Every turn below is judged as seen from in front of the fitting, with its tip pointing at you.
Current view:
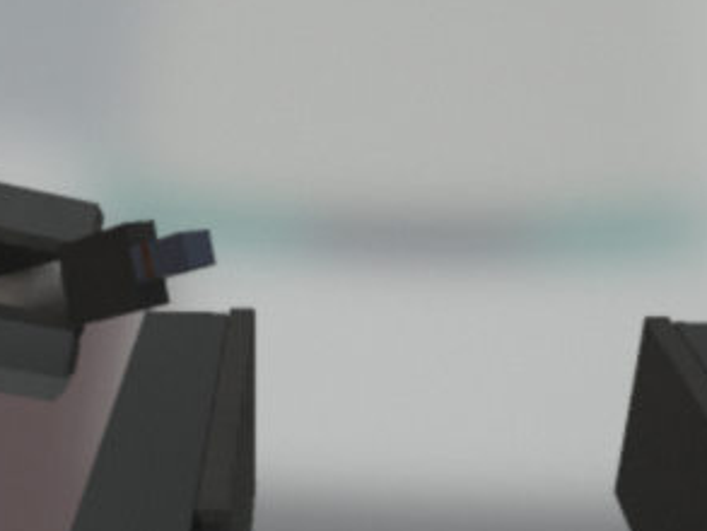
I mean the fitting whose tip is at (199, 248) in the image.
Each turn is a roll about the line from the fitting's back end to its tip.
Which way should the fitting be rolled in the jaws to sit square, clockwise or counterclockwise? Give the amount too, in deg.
Clockwise, 24°
